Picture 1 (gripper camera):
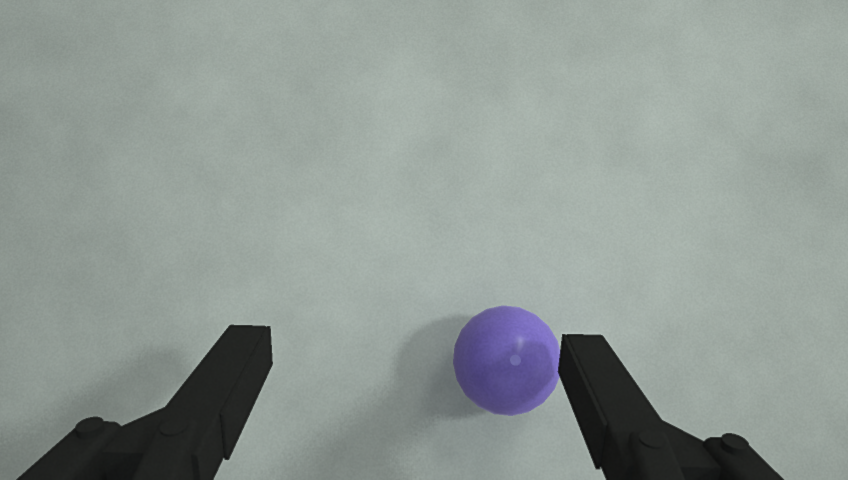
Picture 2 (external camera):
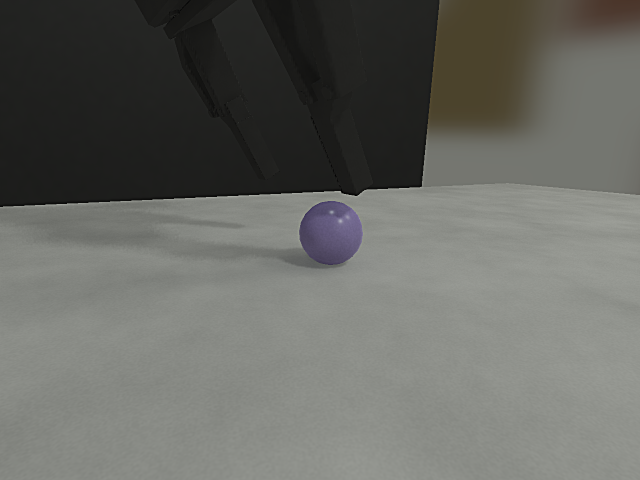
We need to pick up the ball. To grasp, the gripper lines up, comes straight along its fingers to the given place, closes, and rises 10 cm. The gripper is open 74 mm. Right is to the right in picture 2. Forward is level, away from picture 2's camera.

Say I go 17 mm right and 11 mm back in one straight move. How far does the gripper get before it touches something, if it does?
All the way
